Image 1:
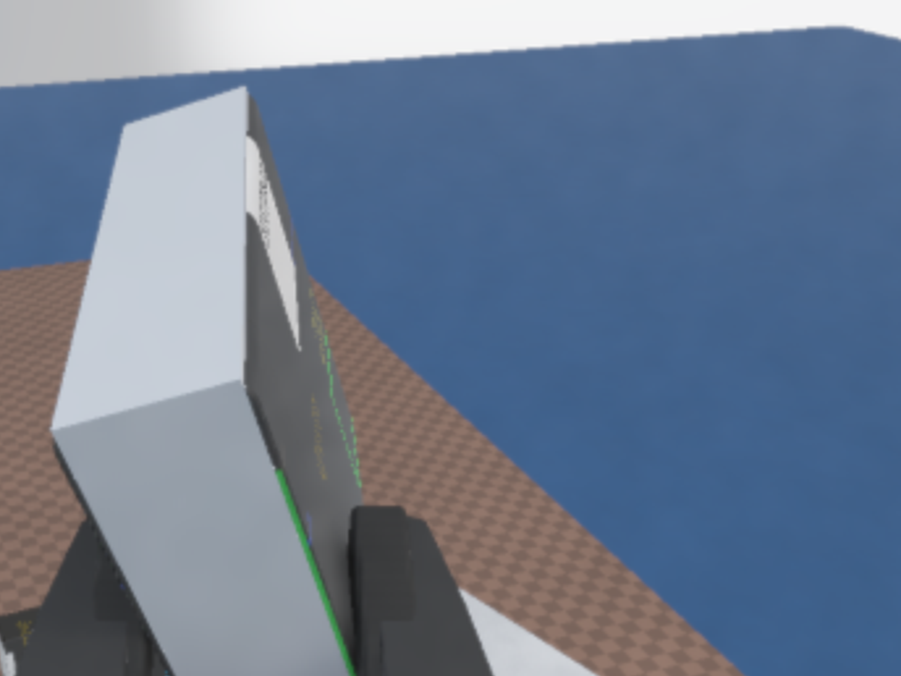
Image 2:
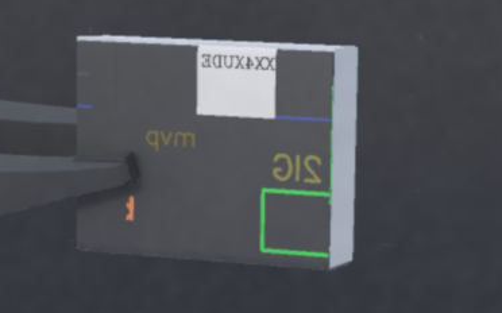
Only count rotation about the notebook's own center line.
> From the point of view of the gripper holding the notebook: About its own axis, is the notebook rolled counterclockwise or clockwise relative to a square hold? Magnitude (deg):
Counterclockwise, 17°

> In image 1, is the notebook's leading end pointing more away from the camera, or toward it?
Away
